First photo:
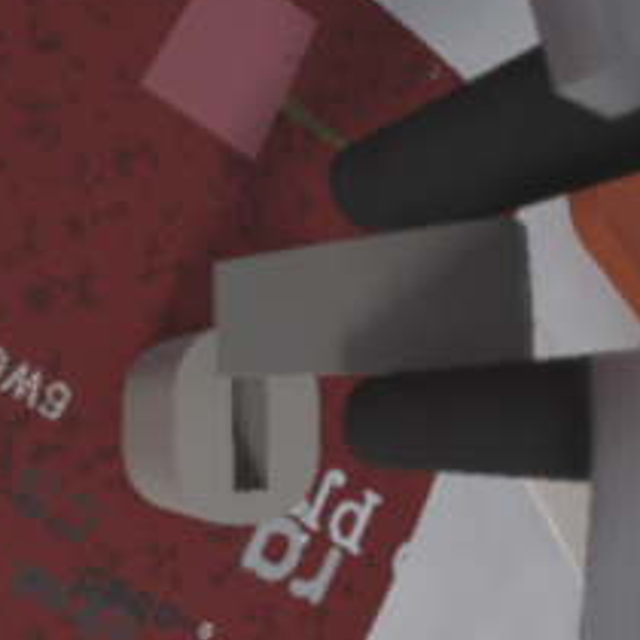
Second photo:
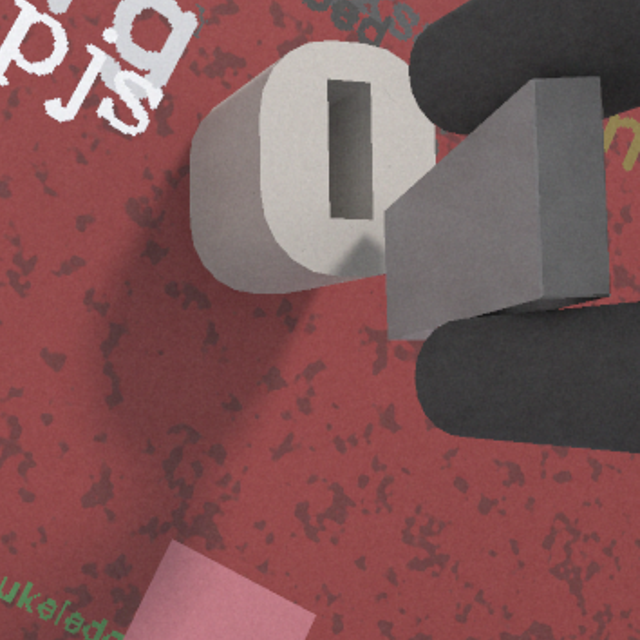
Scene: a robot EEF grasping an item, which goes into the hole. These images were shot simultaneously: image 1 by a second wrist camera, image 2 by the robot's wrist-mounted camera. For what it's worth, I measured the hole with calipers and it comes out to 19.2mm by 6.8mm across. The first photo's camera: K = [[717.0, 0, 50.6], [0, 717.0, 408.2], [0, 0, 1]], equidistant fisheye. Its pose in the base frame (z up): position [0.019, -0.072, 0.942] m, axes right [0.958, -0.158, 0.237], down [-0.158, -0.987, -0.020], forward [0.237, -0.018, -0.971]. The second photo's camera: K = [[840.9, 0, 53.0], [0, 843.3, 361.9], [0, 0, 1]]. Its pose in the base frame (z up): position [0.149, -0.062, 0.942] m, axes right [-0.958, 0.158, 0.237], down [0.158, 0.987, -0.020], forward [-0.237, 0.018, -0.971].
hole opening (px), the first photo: [250, 432]
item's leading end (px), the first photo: [225, 320]
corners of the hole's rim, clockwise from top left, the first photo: [231, 373], [267, 374], [268, 490], [232, 492]
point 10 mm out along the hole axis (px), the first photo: [282, 433]
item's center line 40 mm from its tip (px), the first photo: [464, 298]
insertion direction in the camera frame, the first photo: [-0.24, 0.02, 0.97]
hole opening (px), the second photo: [350, 149]
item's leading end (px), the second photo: [405, 275]
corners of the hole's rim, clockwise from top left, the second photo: [327, 78], [370, 82], [373, 220], [329, 218]
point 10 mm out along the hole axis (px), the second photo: [396, 129]
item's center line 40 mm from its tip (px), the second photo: [527, 209]
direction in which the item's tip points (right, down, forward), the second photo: [0.14, 0.04, 0.99]
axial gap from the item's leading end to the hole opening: 3.3 mm
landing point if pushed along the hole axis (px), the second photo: [390, 278]
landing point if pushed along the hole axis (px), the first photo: [216, 323]
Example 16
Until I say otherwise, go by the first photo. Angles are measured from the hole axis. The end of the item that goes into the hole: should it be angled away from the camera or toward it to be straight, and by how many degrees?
Away from the camera, 22°
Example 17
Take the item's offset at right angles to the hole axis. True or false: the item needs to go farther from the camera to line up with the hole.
True
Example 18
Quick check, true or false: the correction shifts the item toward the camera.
False
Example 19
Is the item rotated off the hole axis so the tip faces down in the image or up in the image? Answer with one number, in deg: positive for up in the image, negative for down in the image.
+4
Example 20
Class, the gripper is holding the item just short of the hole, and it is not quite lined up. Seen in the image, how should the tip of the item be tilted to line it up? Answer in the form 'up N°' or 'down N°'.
down 4°
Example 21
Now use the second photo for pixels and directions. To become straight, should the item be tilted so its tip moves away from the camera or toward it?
It should be tilted so its tip moves toward the camera.
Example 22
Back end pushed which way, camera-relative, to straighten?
Away from the camera.
